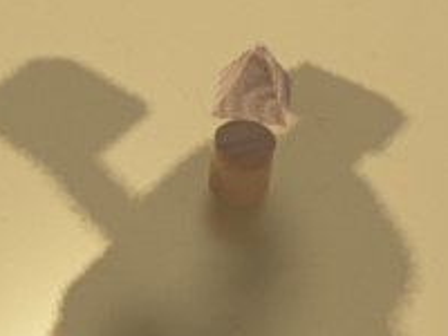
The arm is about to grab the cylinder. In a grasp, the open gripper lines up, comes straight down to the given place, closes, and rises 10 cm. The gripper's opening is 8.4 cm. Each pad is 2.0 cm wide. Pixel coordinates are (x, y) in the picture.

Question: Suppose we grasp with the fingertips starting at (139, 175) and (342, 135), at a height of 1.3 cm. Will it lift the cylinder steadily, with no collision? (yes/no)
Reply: yes
